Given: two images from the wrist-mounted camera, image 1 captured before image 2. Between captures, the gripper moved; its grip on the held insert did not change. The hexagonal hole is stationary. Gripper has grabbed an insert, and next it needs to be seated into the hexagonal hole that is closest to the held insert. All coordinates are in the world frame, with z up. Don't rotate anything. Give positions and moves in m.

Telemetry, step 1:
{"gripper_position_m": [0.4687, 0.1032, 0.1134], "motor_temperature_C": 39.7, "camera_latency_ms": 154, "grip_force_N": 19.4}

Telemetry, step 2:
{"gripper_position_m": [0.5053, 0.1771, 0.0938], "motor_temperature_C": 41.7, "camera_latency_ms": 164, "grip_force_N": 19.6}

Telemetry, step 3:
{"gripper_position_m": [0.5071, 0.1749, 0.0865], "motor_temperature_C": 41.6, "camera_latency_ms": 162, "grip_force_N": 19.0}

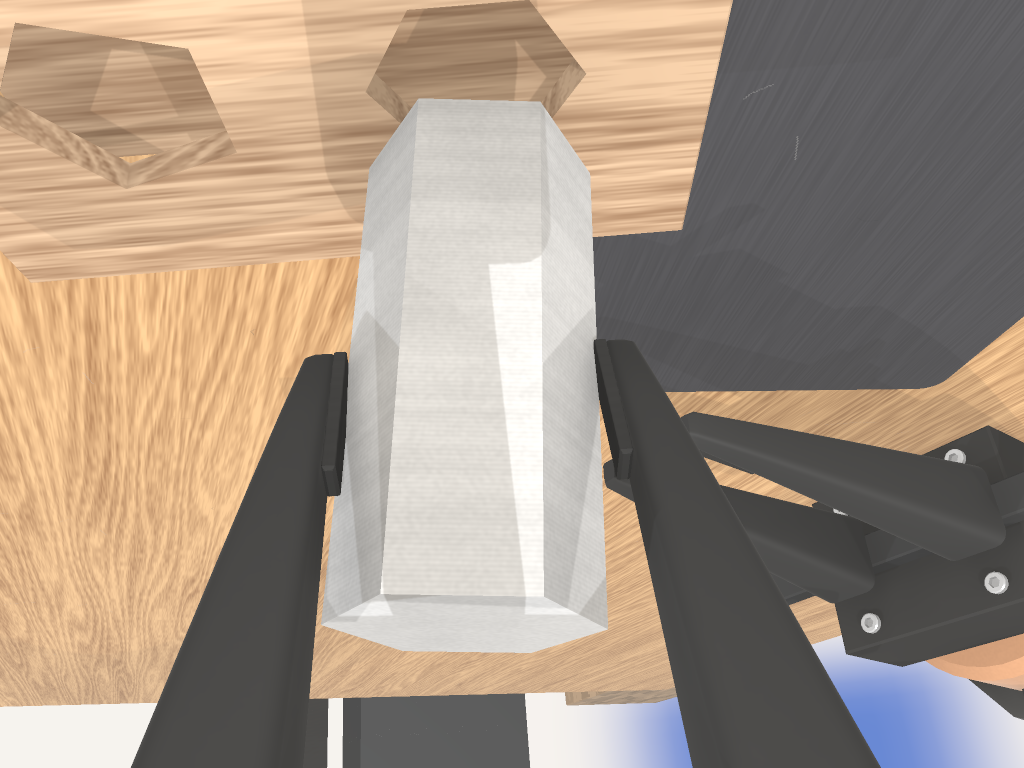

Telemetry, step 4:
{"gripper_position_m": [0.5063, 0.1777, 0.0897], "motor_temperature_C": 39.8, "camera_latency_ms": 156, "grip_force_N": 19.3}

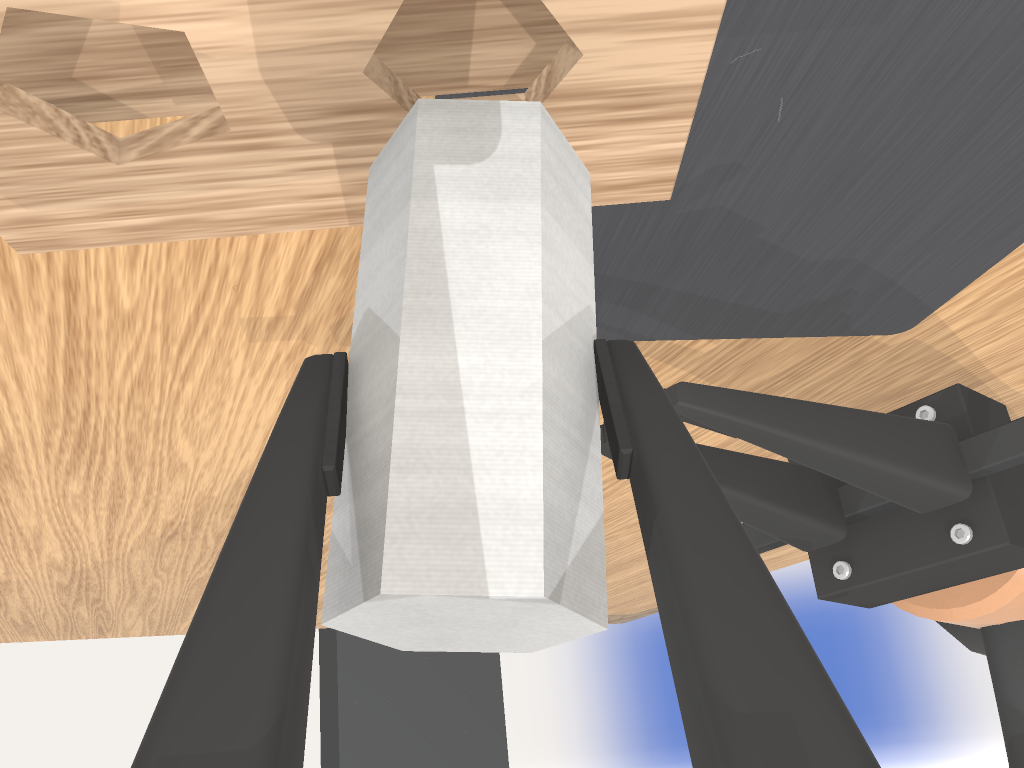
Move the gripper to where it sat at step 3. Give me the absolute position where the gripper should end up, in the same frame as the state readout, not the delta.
[0.5071, 0.1749, 0.0865]

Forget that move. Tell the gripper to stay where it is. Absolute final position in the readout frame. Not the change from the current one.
[0.5063, 0.1777, 0.0897]
